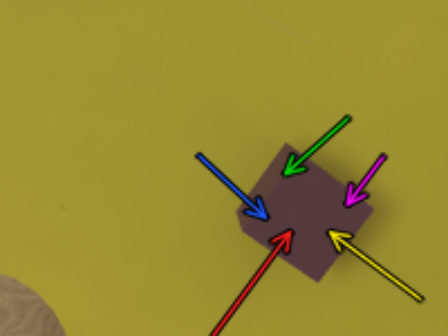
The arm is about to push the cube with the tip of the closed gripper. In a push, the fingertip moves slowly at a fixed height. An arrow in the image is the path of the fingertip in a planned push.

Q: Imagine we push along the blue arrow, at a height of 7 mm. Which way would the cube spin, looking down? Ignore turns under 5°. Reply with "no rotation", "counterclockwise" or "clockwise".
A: counterclockwise
